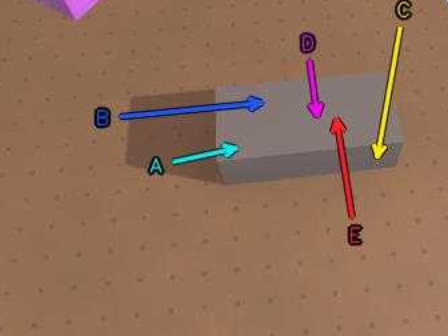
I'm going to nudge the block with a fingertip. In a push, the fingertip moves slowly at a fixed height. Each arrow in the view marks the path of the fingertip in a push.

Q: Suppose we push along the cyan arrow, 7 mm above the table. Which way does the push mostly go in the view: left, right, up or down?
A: right

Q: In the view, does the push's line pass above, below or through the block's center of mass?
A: Through it

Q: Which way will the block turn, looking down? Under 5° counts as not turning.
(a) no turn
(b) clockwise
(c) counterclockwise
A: a
